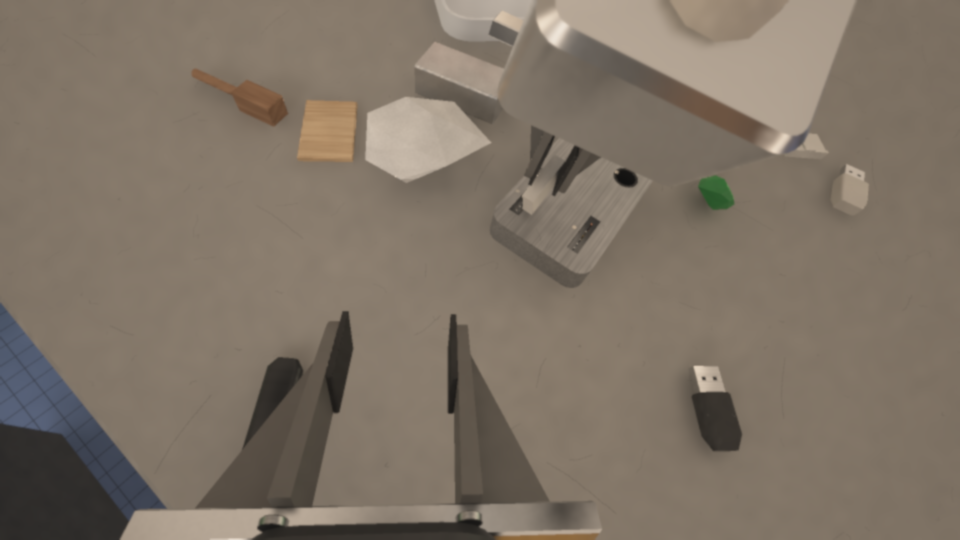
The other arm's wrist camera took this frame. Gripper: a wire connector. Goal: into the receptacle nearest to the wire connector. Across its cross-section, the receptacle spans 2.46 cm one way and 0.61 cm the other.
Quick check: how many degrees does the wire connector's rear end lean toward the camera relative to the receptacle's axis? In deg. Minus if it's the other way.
16
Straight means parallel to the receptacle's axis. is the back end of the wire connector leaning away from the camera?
no
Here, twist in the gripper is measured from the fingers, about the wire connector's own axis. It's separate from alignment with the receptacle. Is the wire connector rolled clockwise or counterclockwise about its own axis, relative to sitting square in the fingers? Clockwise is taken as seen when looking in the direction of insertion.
clockwise
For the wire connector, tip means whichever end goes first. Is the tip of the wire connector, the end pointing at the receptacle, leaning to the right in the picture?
Yes
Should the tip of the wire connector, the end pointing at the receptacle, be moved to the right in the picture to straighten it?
No
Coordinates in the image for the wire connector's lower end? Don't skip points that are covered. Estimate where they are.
[541, 193]
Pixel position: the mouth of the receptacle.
[526, 197]
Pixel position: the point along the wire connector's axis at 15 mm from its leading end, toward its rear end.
[543, 179]
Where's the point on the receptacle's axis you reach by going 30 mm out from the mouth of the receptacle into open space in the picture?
[541, 155]
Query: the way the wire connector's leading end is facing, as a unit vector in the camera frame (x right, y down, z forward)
[0.08, 0.26, 0.96]
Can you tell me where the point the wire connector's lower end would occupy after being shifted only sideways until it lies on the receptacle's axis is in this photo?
[529, 190]
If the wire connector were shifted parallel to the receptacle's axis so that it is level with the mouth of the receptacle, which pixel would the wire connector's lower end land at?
[538, 200]
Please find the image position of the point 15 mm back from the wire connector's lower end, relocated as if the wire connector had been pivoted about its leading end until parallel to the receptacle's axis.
[549, 173]
